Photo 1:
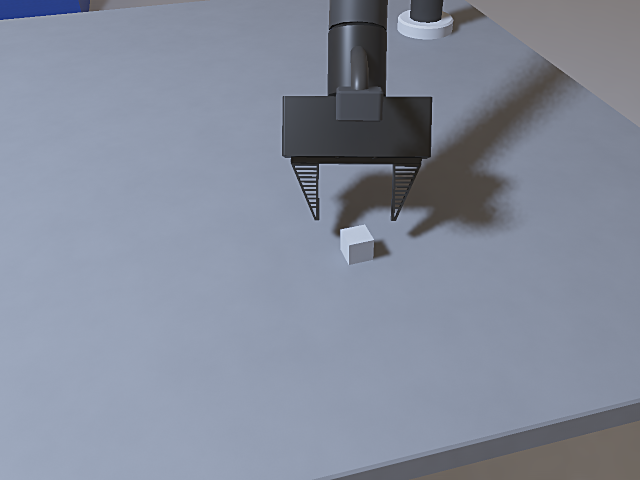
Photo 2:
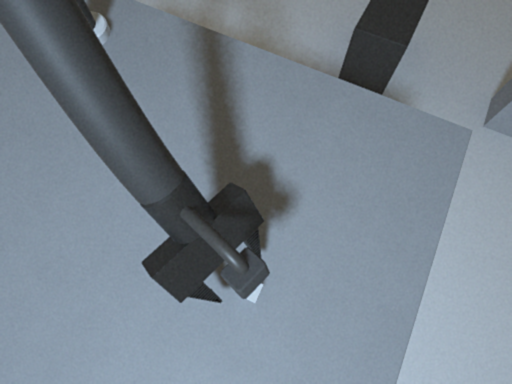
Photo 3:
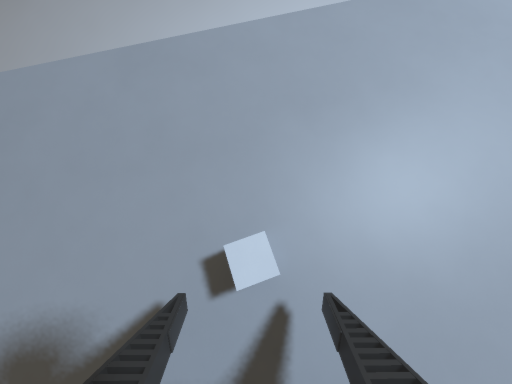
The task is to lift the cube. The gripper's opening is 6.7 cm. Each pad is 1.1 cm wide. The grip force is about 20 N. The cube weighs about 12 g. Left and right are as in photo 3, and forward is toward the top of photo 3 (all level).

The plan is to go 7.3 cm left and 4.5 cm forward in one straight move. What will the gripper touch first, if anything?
The cube
